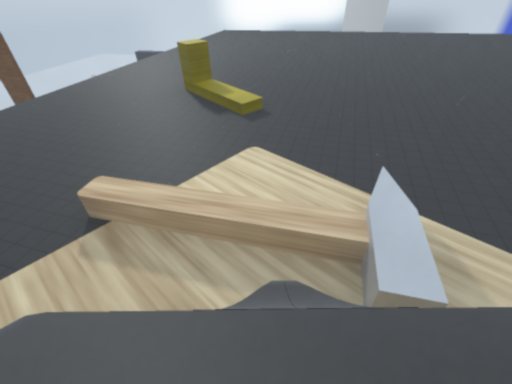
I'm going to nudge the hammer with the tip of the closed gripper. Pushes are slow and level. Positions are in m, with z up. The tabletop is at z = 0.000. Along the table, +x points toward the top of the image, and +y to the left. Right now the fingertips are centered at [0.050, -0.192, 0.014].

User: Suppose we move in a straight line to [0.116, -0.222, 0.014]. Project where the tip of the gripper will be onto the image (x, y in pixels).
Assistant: [321, 193]

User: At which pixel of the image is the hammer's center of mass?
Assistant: [367, 239]

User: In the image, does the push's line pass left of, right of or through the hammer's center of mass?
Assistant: Left of it

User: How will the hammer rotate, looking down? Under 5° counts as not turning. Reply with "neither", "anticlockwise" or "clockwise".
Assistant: clockwise

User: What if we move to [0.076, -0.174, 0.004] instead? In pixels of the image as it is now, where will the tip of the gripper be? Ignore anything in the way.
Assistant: [245, 253]

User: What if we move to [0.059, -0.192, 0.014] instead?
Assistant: [281, 267]

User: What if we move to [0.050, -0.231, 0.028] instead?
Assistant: [377, 263]

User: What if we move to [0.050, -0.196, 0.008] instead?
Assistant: [292, 291]

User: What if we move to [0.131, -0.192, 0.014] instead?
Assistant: [274, 180]

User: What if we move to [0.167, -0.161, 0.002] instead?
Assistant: [233, 167]
